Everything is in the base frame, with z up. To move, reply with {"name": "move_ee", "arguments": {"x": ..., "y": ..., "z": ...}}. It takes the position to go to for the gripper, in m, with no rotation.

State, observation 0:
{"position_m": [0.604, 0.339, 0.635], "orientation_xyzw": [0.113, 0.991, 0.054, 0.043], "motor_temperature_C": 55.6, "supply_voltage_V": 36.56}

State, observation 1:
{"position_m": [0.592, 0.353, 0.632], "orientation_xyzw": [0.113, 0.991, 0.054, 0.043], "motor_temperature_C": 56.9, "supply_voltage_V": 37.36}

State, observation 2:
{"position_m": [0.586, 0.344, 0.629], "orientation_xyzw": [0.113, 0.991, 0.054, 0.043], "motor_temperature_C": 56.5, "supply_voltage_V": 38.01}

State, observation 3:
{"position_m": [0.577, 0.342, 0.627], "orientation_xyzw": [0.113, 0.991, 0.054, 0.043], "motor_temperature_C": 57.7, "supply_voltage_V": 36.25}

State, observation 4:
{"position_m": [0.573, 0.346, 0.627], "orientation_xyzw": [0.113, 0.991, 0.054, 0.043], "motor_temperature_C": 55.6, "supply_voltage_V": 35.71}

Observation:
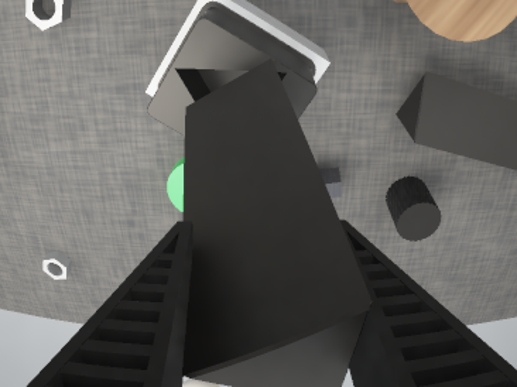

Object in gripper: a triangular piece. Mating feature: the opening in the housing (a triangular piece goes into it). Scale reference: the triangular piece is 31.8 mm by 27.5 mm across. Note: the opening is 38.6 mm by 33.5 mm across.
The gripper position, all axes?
[0.573, 0.346, 0.627]
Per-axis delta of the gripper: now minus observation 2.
[-0.013, 0.002, -0.002]
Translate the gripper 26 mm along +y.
{"name": "move_ee", "arguments": {"x": 0.573, "y": 0.372, "z": 0.627}}
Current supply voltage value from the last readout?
35.71 V
